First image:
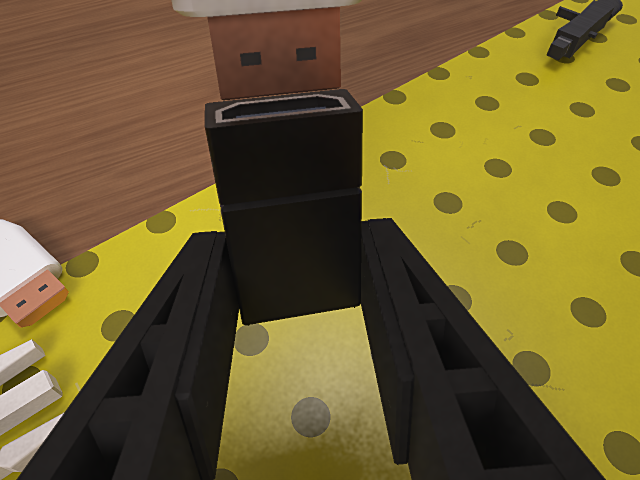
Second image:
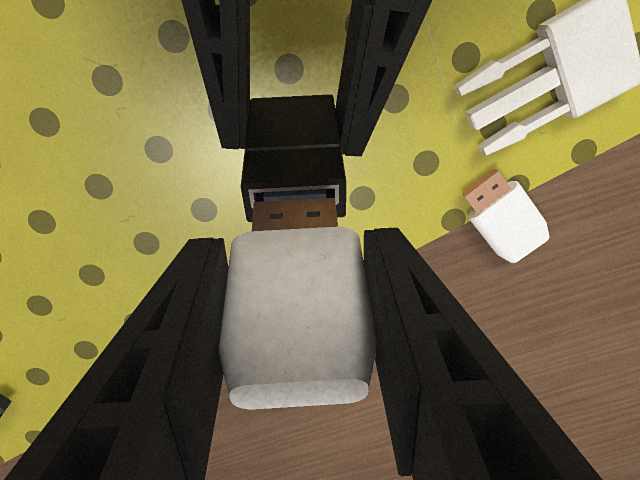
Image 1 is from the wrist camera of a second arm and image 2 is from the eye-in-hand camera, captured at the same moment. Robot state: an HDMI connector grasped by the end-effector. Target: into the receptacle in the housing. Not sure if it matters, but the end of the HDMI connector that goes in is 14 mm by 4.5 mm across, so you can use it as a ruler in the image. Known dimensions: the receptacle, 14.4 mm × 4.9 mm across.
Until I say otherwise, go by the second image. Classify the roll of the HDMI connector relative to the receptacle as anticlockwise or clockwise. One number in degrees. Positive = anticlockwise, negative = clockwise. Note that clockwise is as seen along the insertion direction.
0

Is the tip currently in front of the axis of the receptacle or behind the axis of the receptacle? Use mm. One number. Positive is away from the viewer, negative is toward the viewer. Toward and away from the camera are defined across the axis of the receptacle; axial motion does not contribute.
0.0
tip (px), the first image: (279, 89)
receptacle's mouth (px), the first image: (281, 106)
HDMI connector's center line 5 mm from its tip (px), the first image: (275, 45)
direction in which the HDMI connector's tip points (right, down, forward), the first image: [0.04, 0.82, 0.57]
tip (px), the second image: (295, 208)
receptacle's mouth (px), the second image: (295, 201)
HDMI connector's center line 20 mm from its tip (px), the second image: (297, 297)
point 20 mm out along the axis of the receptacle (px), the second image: (296, 286)
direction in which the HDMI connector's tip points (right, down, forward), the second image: [-0.05, -0.70, 0.72]
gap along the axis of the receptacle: 2.1 mm
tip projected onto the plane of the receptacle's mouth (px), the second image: (295, 201)
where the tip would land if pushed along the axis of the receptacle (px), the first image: (281, 106)
